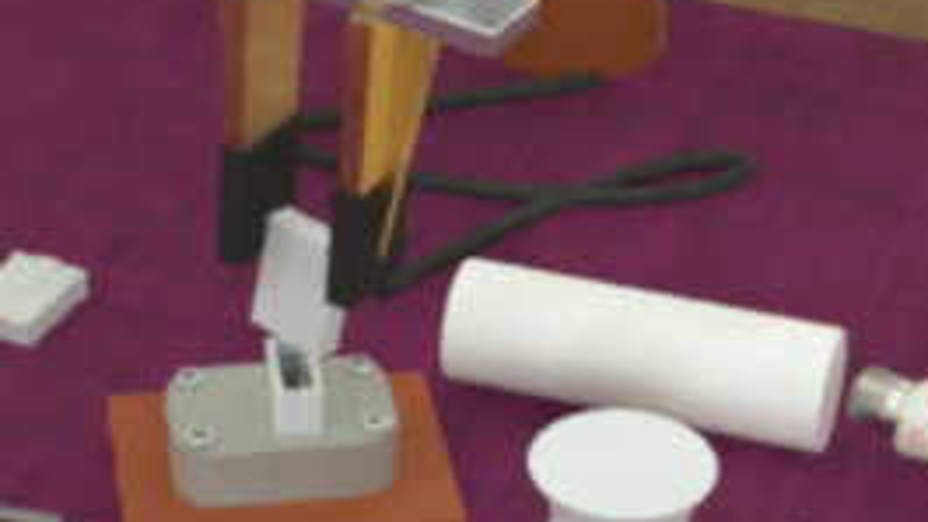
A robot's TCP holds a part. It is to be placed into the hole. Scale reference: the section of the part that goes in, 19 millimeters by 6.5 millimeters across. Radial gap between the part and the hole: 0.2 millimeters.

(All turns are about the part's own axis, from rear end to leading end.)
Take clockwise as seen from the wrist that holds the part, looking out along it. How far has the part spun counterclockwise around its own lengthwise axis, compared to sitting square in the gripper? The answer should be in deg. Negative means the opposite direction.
-8
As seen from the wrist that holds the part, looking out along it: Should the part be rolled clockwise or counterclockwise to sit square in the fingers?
counterclockwise
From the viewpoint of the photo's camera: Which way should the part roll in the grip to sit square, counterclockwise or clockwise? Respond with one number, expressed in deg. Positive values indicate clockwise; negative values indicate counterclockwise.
-8
